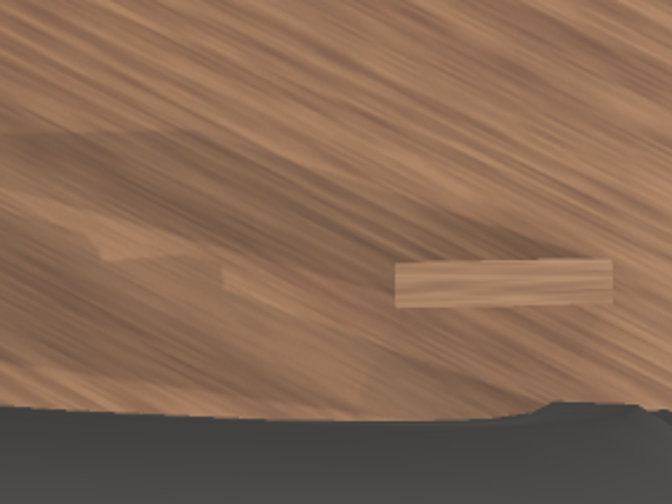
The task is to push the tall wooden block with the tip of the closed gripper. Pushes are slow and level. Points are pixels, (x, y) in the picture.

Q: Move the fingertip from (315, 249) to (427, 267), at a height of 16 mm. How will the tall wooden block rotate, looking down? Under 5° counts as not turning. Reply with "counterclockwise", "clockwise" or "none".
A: none
